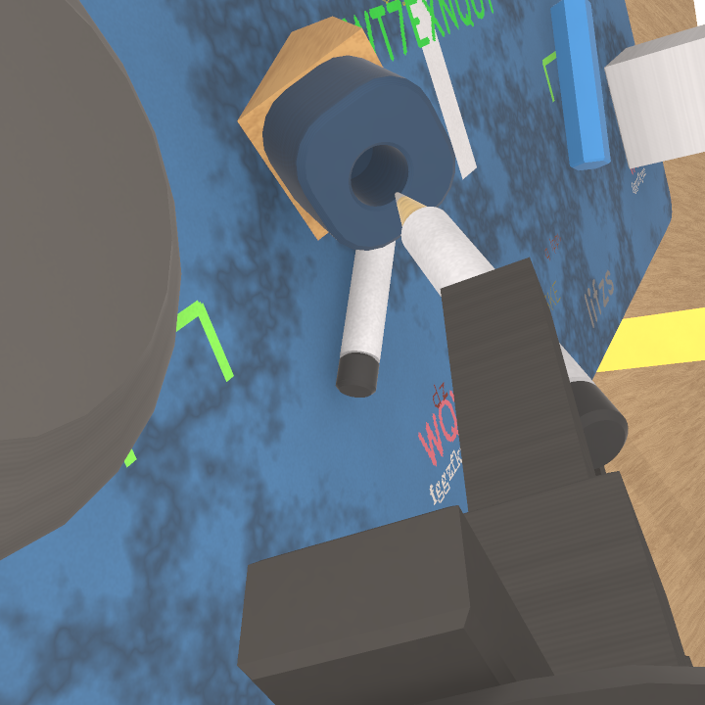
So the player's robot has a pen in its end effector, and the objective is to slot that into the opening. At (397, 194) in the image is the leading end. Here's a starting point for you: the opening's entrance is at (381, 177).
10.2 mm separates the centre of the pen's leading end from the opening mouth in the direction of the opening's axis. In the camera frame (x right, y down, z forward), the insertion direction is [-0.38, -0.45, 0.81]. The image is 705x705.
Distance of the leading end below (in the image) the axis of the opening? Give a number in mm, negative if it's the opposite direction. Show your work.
Leading end at (397, 194), opening at (381, 177)
Gap along the axis ≈ 10.2 mm
Pushed straight in, it lands at (377, 180)
Its miss has a component of 2.2 px toward the bottom of the picture
Scale that way ≈ 4.48 px/mm
Offset = 2.2 / 4.48 = 0.5 mm
So: 0.5
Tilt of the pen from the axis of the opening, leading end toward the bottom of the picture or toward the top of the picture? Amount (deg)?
3° up
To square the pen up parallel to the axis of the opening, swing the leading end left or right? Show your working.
Leading end at (397, 194)
50 mm back along its center line: (489, 310)
If it were straight, that would be at (527, 288)
The difference has a component of 35.5 px left
At about 5.45 px/mm, that's 35.5 / 5.45 = 6.5 mm
Its tail end leans asin(6.5 / 50) = 7° that way, so its leading end points right
So: left
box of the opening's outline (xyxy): [352, 145, 410, 207]
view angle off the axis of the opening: 30°
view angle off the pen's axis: 28°
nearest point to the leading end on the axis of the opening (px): (401, 191)
